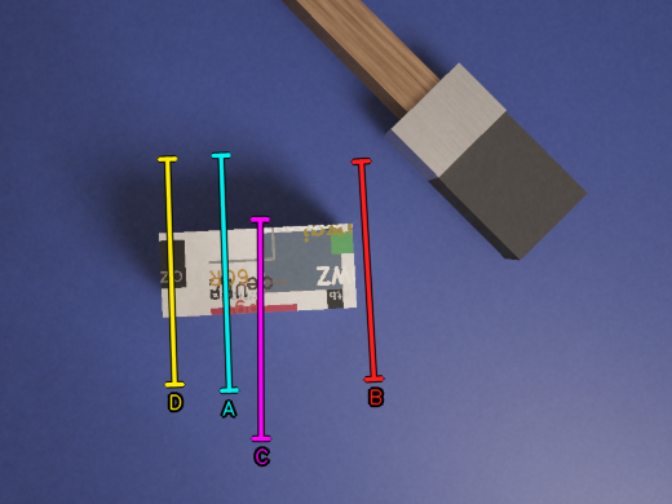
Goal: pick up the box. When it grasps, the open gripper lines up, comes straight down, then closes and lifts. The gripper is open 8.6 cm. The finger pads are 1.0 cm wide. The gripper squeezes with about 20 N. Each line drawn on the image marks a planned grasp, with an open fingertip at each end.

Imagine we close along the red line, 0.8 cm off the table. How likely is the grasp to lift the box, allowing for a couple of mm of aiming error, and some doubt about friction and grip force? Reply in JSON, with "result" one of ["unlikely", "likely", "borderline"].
{"result": "unlikely"}
